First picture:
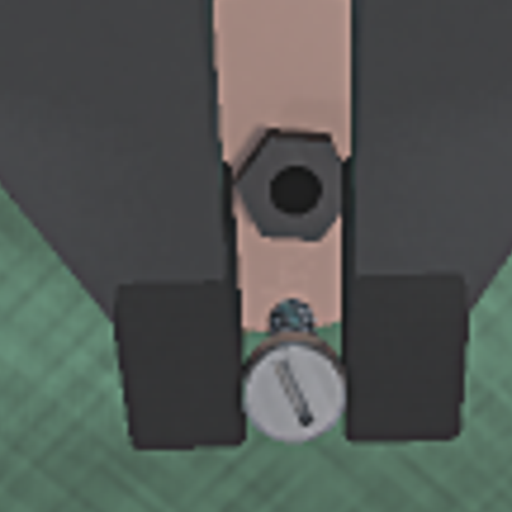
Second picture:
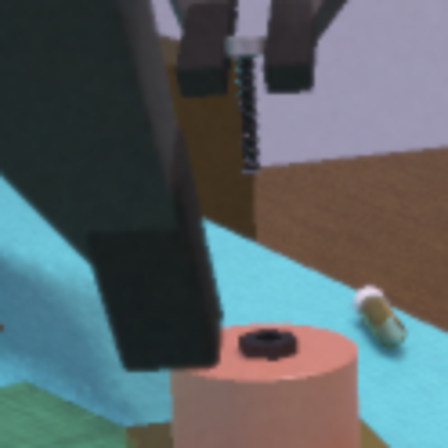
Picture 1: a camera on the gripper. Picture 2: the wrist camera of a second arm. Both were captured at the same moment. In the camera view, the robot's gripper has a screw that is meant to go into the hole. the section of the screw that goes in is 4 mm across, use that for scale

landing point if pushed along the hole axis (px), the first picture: (271, 194)
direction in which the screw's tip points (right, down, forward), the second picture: [0.04, 0.99, 0.09]
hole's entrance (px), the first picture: (295, 190)
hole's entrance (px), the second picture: (268, 337)
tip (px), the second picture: (251, 173)
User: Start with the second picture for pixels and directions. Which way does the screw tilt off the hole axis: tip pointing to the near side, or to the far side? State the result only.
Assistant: near side
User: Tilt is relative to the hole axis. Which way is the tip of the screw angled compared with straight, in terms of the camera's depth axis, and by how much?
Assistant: Toward the camera, 11°
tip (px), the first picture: (291, 321)
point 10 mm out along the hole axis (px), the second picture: (267, 286)
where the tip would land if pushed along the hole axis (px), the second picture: (256, 337)
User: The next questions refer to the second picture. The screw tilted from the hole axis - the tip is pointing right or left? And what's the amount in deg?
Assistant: right, 1°
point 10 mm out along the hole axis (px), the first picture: (302, 226)
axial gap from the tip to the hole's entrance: 32 mm
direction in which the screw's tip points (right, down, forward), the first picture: [-0.02, -0.24, 0.97]
